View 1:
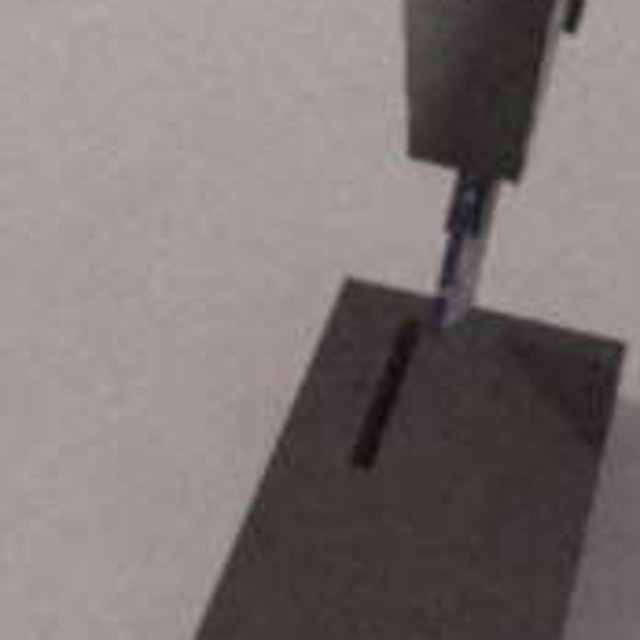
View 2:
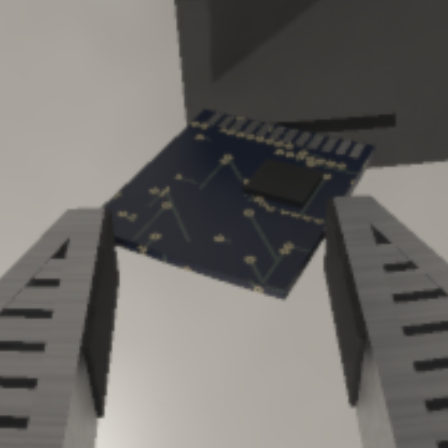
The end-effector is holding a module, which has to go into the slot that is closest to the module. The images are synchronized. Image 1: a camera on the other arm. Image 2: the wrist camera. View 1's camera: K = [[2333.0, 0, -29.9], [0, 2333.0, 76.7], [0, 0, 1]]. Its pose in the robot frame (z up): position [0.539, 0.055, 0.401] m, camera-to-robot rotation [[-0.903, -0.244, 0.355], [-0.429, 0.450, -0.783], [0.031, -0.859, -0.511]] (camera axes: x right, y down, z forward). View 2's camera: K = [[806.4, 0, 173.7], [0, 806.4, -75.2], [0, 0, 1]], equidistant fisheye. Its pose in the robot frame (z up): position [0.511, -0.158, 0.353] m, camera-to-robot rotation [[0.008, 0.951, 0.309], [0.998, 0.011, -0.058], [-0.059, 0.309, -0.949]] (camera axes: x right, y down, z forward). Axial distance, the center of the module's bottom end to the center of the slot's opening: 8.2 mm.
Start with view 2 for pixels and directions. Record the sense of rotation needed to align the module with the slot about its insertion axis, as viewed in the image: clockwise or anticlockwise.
anticlockwise

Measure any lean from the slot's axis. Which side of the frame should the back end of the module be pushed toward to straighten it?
Right

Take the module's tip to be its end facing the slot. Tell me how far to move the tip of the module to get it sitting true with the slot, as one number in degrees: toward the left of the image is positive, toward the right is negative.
26.5°

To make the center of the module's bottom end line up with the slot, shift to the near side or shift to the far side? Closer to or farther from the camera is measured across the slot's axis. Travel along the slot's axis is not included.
far side

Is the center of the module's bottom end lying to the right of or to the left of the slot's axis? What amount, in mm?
left, 3 mm
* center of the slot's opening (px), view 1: [388, 389]
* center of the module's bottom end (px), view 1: [450, 319]
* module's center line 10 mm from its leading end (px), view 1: [471, 227]
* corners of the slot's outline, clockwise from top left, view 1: [403, 315], [425, 320], [371, 471], [347, 465]
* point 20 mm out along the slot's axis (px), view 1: [411, 235]
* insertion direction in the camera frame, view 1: [-0.03, 0.86, 0.51]
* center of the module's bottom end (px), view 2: [287, 131]
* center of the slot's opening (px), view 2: [308, 127]
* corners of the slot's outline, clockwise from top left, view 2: [219, 125], [395, 113], [395, 126], [220, 139]
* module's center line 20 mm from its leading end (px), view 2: [223, 208]
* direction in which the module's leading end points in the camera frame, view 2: [0.50, -0.28, 0.82]
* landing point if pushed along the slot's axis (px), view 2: [283, 102]
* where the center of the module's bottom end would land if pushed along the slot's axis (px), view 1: [439, 380]
